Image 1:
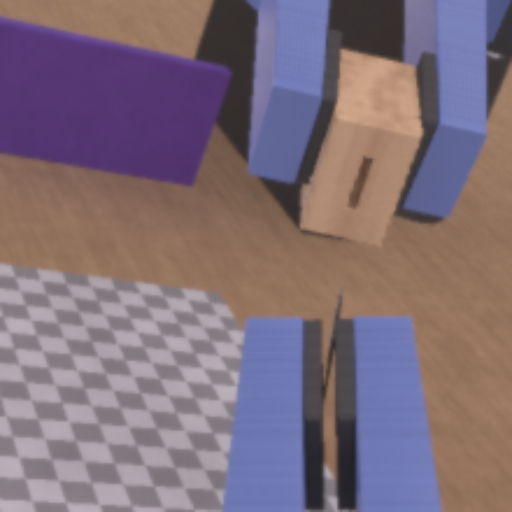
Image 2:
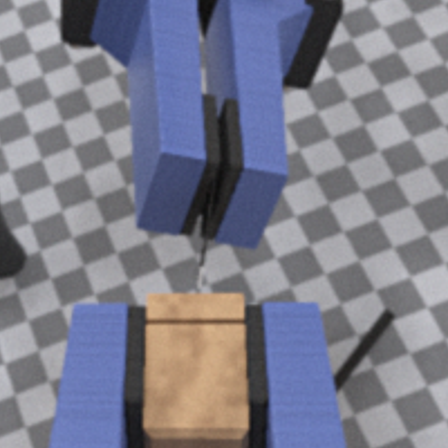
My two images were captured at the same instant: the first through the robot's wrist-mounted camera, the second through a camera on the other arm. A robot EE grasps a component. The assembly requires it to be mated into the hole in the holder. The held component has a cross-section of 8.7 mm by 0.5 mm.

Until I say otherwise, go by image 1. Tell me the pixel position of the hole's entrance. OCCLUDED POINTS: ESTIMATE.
(359, 184)
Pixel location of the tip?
(337, 313)
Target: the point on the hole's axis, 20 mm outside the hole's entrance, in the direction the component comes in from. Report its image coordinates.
(362, 258)
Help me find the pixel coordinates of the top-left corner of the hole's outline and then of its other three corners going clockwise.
(363, 157), (373, 160), (355, 210), (346, 208)
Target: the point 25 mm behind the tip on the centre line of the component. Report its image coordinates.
(327, 378)
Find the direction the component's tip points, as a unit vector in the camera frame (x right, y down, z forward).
[0.14, -0.34, 0.93]
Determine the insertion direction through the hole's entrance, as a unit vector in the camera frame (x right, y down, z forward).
[0.07, -0.61, 0.79]
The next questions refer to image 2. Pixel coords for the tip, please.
(197, 298)
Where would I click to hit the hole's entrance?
(195, 338)
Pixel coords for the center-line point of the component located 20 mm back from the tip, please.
(211, 193)
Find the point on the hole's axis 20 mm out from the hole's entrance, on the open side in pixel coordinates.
(194, 239)
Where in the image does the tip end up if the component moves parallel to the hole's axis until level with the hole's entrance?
(197, 386)
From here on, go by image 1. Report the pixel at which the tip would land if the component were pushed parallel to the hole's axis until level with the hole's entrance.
(336, 245)
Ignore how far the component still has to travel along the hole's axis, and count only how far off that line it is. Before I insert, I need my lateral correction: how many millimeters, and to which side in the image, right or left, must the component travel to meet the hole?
3.9 mm, right
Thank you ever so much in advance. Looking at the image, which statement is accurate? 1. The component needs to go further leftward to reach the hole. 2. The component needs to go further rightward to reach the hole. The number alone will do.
2
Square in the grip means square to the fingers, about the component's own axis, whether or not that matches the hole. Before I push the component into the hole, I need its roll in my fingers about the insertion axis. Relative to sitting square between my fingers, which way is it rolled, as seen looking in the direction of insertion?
Clockwise
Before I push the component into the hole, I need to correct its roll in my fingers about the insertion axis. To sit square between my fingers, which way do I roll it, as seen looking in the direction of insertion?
Counterclockwise
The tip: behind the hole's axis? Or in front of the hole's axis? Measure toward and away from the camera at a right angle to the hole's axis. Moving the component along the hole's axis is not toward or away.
behind
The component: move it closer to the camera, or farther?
Closer
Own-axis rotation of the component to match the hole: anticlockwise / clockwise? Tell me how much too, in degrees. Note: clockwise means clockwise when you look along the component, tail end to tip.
clockwise, 6°
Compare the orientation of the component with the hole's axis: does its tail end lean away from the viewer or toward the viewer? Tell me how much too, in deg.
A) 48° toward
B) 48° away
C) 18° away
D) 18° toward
D
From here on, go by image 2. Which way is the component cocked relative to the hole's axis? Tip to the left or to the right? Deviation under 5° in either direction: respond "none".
left
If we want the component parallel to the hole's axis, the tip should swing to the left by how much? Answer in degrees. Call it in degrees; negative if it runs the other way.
-8
